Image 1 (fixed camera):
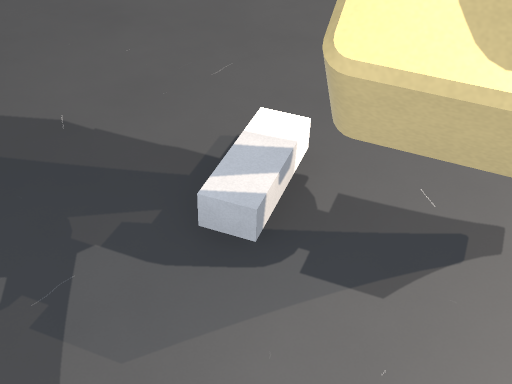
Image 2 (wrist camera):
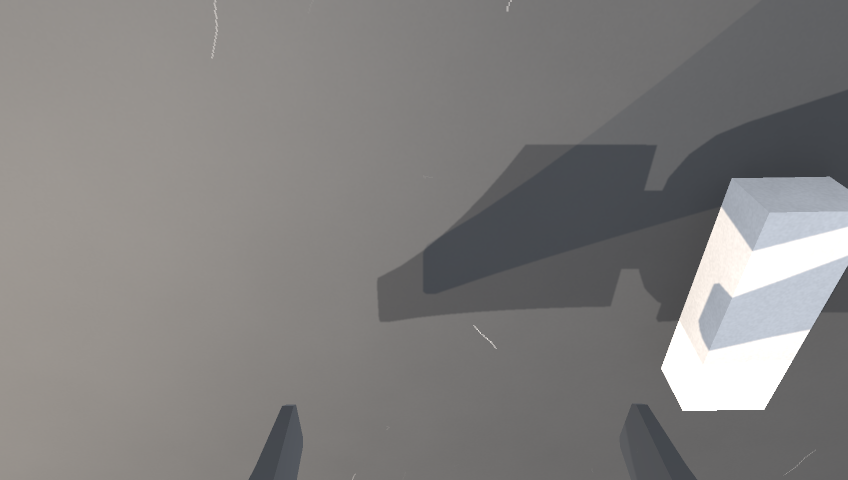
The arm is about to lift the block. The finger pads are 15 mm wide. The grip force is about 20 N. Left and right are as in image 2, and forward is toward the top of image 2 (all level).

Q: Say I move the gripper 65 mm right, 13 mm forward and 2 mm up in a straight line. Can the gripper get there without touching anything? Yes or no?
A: Yes
